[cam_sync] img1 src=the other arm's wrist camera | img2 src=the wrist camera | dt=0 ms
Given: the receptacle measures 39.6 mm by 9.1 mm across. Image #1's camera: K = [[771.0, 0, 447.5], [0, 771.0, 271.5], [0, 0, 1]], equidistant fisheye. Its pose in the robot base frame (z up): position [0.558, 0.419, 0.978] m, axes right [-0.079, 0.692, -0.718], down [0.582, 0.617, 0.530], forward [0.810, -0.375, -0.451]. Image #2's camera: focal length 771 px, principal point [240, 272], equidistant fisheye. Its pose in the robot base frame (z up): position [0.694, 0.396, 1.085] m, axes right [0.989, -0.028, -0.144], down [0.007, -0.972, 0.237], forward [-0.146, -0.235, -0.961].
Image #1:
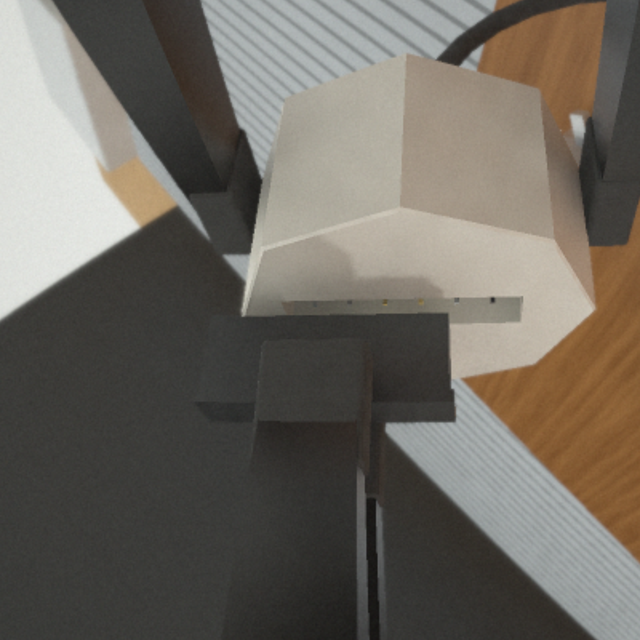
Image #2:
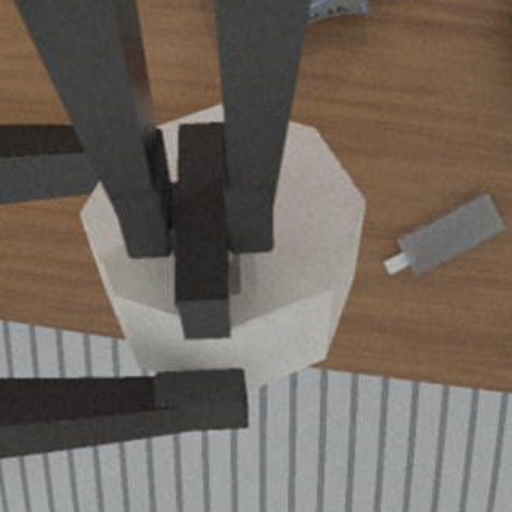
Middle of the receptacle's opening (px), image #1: [402, 312]
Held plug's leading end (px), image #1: [330, 326]
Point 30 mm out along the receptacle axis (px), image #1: [398, 488]
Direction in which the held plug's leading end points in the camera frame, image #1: [0.00, -0.86, 0.52]
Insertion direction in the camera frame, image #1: [0.00, -0.86, 0.52]
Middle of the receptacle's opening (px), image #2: [216, 213]
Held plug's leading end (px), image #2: [207, 251]
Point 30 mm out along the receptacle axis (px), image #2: [205, 111]
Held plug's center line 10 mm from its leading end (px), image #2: [203, 221]
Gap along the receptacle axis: 3.2 mm
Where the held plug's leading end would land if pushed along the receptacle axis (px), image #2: [208, 260]
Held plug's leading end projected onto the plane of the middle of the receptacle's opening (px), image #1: [331, 308]
